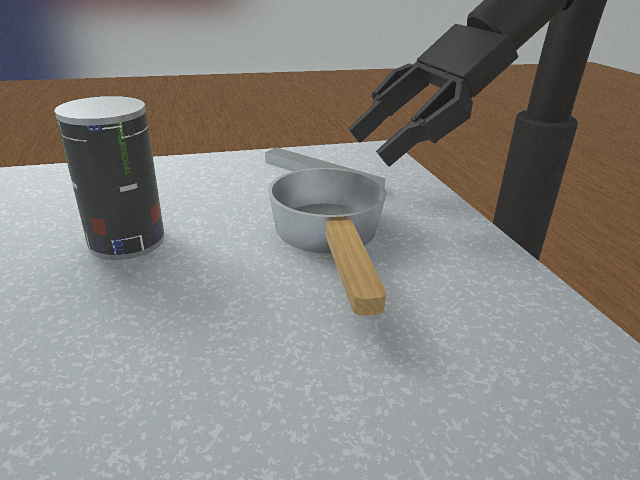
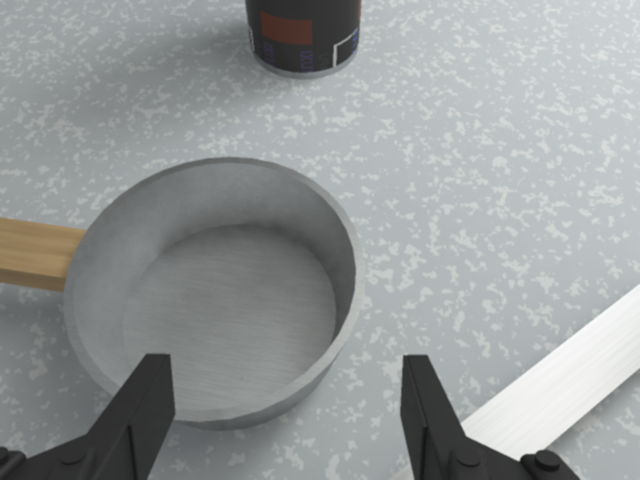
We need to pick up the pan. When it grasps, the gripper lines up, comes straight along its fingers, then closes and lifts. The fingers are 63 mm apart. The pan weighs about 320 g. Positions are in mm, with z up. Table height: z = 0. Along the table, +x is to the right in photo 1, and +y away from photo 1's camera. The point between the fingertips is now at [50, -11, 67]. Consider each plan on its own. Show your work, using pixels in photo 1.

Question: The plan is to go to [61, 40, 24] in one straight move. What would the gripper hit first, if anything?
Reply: Path of the gripper's tip: [367, 147] to [370, 168]
Height above the table: 67 mm to 24 mm
Nothing is in the way.
Answer: Nothing

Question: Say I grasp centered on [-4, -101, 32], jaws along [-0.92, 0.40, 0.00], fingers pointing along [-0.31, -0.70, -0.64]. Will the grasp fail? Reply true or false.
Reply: Open fingertips: [278, 211] and [345, 226]
Their height above the table: 32 mm
Way in: a finger hits the pan at [360, 211].
Answer: true

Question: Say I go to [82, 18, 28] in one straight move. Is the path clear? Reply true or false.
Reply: Path of the gripper's tip: [367, 147] to [391, 173]
Height above the table: 67 mm to 28 mm
Nothing is in the way.
Answer: true
